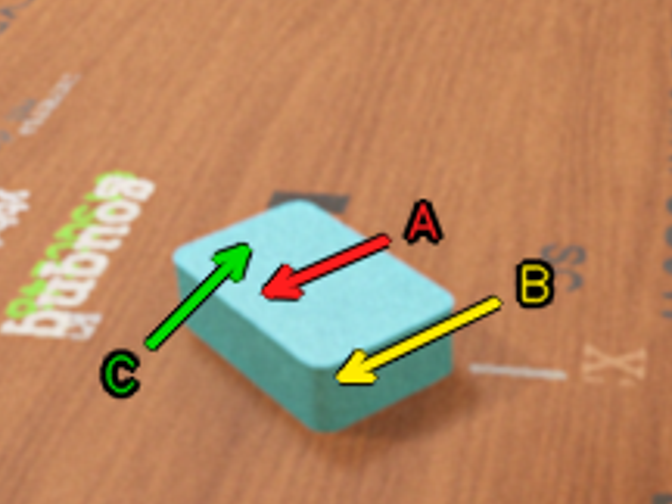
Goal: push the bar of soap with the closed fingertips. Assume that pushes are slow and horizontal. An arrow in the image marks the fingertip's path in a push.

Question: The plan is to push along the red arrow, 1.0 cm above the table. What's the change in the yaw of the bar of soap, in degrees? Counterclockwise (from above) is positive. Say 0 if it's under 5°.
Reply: 37
